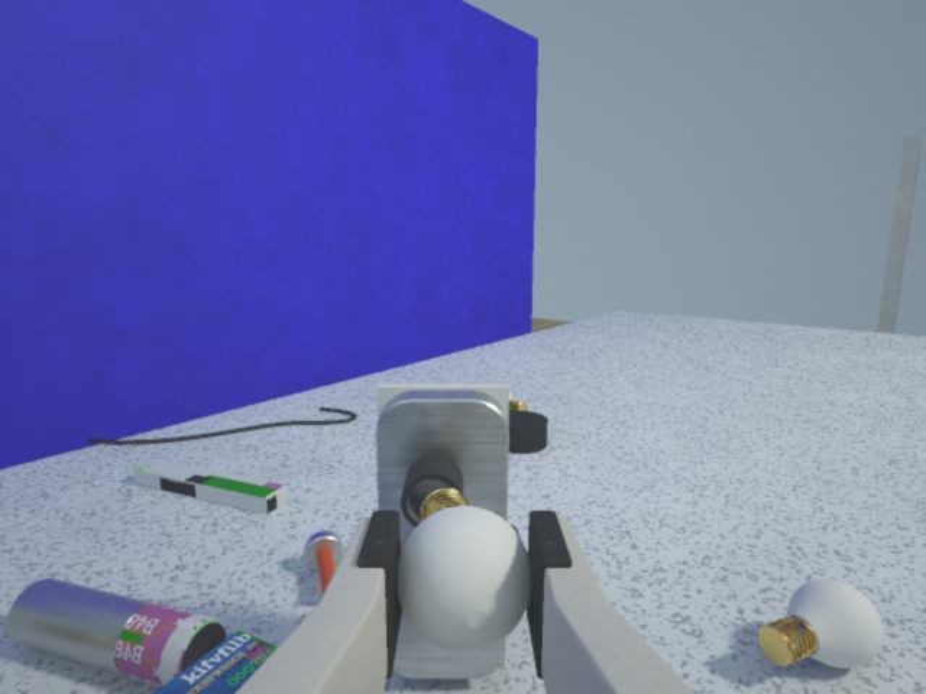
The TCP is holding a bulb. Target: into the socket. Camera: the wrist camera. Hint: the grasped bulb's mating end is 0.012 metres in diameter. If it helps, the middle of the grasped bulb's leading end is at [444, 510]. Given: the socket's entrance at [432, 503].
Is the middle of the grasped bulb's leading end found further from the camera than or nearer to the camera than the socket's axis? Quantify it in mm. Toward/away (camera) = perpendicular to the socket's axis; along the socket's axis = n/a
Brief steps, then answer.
Leading end at [444, 510], socket at [432, 503]
Gap along the axis ≈ 10.5 mm
Pushed straight in, it lands at [445, 490]
Its miss has a component of 13.4 px nearer to the camera
Scale that way ≈ 3.61 px/mm
Offset = 13.4 / 3.61 = 3.7 mm
Answer: 3.7 mm nearer
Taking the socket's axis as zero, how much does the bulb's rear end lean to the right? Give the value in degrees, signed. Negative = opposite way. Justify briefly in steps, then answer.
Leading end at [444, 510]
30 mm back along its center line: [466, 584]
If it were straight, that would be at [439, 585]
The difference has a component of 27.0 px to the right
At about 5.31 px/mm, that's 27.0 / 5.31 = 5.1 mm
Its rear end leans asin(5.1 / 30) = 10° that way, so its leading end points to the left
Answer: 10
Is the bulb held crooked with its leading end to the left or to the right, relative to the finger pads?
Left
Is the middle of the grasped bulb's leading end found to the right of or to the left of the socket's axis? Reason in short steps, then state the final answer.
Leading end at [444, 510], socket at [432, 503]
Gap along the axis ≈ 10.5 mm
Pushed straight in, it lands at [445, 490]
Its miss has a component of 12.7 px to the right
Scale that way ≈ 3.89 px/mm
Offset = 12.7 / 3.89 = 3.3 mm
Answer: Right
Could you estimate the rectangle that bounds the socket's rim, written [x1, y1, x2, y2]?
[407, 479, 456, 526]
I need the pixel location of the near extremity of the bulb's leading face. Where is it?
[446, 487]
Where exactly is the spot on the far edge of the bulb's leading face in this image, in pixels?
[442, 532]
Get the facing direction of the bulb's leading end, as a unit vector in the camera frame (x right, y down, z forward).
[-0.17, -0.19, 0.97]
